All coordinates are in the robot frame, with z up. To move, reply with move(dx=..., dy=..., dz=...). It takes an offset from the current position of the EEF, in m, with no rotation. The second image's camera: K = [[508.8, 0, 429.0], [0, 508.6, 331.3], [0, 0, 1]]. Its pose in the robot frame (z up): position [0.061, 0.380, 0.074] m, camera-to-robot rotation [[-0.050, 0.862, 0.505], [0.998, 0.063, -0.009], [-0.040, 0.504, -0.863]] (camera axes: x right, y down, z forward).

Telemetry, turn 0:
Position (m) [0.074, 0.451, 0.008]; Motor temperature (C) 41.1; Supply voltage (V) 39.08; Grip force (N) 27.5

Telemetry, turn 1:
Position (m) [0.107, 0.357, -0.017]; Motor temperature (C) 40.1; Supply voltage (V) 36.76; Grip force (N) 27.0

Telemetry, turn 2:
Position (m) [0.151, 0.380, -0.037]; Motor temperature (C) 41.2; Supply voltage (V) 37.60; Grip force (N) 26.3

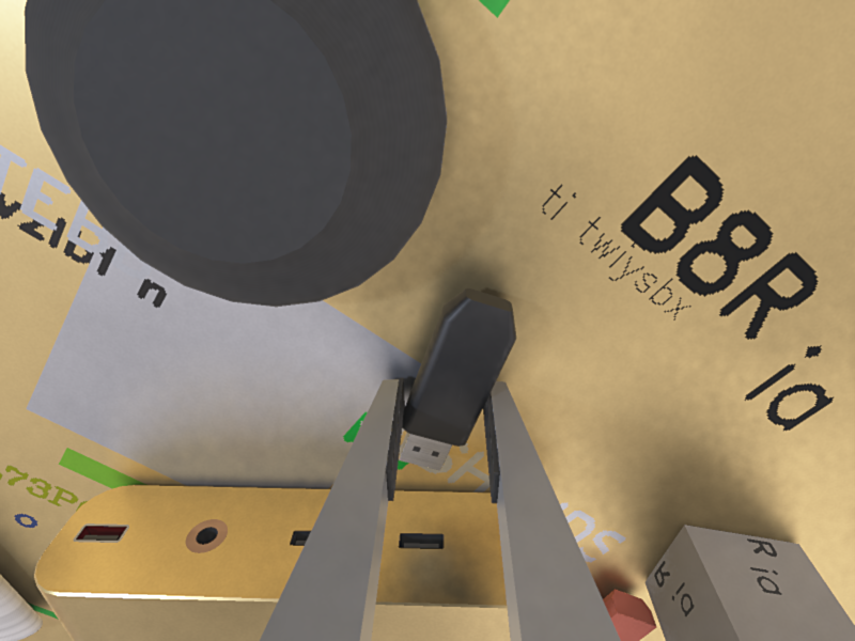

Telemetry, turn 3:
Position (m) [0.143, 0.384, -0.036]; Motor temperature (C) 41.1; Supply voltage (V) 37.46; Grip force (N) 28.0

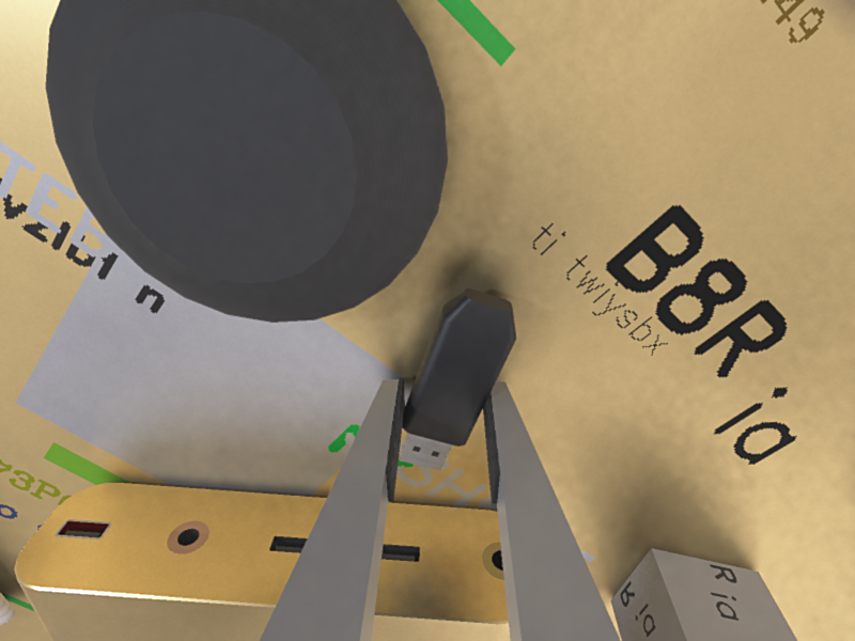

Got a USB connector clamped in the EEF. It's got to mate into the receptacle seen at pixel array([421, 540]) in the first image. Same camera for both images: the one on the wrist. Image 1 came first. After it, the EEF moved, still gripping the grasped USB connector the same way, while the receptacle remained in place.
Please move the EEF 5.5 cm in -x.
move(dx=-0.055, dy=0.000, dz=0.000)
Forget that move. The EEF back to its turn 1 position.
move(dx=-0.036, dy=-0.027, dz=0.019)
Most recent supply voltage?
37.46 V
